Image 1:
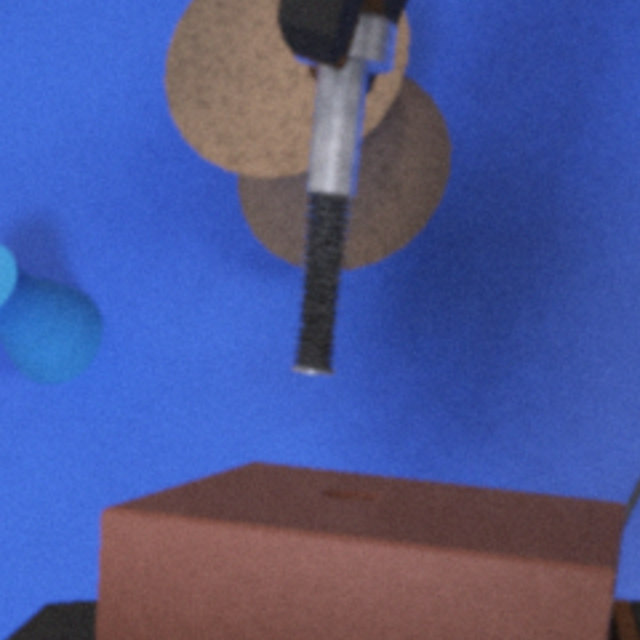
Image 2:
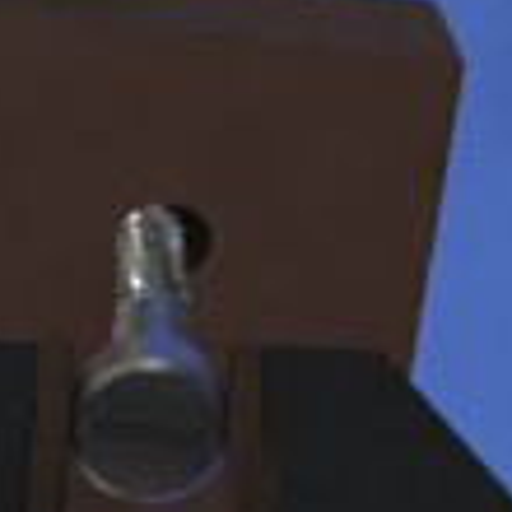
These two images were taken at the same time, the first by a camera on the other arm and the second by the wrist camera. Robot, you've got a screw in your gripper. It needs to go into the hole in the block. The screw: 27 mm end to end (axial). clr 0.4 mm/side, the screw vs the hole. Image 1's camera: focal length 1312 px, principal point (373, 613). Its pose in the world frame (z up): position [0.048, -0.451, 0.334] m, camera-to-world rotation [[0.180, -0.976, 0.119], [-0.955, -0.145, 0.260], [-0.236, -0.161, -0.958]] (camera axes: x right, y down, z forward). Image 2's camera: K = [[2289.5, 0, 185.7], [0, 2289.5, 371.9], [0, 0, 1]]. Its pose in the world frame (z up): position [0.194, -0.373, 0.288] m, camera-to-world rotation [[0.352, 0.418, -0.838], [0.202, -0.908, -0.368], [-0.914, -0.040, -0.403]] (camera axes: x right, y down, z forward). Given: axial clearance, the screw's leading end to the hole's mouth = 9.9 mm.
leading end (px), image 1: (312, 372)
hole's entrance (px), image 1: (351, 495)
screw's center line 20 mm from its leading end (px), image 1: (338, 114)
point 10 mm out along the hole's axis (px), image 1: (361, 374)
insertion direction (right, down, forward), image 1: [-0.09, 0.97, 0.22]
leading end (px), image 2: (152, 237)
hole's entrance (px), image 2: (175, 244)
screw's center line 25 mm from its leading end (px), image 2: (149, 417)
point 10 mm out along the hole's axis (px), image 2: (175, 299)
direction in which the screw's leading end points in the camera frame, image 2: [-0.01, -0.40, 0.92]
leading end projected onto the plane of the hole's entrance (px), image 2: (153, 186)
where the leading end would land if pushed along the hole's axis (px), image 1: (303, 492)

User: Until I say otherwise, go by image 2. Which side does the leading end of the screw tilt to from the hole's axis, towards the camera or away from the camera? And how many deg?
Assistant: towards, 2°

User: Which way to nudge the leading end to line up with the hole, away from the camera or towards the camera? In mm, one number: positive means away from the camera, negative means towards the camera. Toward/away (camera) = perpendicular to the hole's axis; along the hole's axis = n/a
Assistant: 3.8

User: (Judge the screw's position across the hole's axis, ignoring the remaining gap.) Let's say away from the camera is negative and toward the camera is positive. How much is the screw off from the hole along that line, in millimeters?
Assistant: +3.8 mm

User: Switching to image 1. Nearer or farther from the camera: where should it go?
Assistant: farther

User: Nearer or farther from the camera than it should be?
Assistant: nearer
